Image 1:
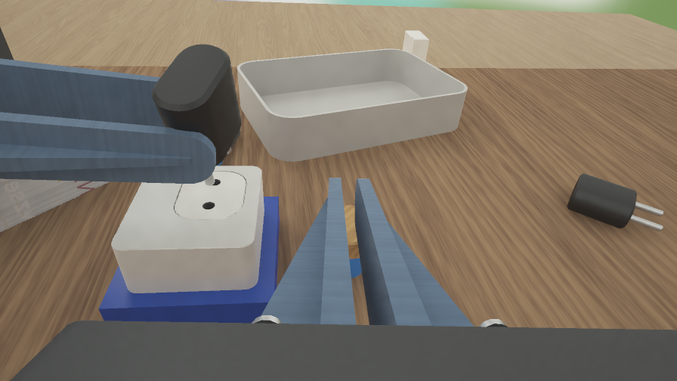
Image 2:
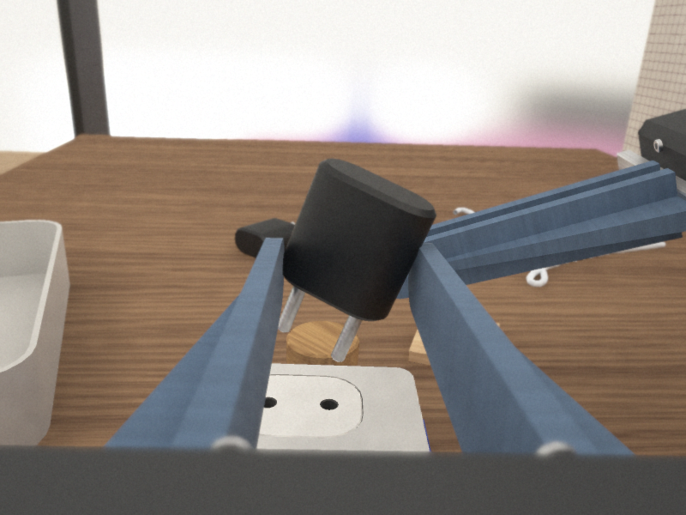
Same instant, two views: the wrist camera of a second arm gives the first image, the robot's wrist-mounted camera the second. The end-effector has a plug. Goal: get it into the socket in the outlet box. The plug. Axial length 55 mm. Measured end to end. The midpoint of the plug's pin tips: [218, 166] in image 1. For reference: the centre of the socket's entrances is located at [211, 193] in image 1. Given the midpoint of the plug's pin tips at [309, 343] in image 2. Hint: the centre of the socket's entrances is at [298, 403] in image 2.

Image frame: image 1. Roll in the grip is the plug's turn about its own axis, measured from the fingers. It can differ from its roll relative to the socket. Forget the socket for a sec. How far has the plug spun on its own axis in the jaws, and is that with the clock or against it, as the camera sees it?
19.6 degrees with the clock
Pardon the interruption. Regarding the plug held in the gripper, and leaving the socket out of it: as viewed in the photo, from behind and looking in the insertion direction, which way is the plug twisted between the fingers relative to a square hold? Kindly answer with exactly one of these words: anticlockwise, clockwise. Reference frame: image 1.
clockwise
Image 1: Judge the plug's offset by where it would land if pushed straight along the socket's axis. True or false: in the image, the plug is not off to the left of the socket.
True
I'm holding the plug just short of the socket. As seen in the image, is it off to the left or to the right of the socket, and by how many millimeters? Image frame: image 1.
To the right, 5 mm
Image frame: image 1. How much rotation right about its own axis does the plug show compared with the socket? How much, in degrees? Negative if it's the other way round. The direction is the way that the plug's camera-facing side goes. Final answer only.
-18.1
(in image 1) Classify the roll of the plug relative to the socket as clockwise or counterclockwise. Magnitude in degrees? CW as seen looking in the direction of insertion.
clockwise, 18.1°
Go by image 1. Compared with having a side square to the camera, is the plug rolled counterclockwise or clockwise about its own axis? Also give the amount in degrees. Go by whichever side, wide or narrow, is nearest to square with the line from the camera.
clockwise, 35.6°
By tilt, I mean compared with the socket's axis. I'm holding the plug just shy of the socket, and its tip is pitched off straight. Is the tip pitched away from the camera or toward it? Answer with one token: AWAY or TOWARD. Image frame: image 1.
AWAY
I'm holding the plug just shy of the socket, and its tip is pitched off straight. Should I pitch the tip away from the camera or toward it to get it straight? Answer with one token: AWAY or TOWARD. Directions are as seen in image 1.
TOWARD
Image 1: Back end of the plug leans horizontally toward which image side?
Left
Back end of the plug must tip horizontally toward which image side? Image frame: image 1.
Right
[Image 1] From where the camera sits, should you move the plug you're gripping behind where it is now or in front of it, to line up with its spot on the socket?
Behind
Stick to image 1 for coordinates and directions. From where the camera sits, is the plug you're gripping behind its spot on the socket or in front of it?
In front
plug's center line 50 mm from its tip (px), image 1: [194, 82]
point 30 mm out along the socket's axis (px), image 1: [203, 140]
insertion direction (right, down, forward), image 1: [-0.07, 0.80, 0.59]
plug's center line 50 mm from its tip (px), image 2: [373, 198]
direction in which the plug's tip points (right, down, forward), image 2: [-0.38, 0.86, 0.35]
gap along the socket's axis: 18 mm
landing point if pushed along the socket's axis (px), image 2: [308, 393]
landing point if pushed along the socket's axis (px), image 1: [223, 196]
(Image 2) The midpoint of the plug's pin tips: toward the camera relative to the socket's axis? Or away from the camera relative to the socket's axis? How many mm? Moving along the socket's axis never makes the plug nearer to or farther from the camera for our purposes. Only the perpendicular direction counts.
away, 6 mm
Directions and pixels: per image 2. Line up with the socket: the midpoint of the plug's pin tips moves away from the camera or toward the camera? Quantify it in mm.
toward, 6 mm
